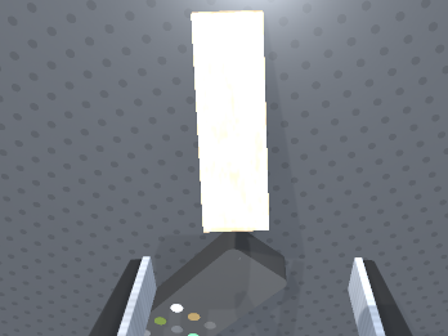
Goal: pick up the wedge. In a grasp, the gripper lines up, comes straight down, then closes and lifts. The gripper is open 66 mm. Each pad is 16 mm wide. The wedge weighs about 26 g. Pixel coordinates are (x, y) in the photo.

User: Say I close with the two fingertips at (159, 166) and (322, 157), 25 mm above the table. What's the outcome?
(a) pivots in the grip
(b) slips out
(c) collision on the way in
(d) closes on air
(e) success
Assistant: e
